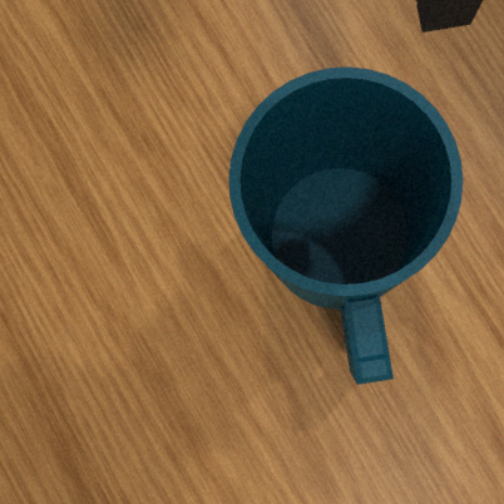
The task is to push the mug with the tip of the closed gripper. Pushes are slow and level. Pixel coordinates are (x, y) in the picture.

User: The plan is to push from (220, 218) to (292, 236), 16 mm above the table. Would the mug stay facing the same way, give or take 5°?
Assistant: Yes
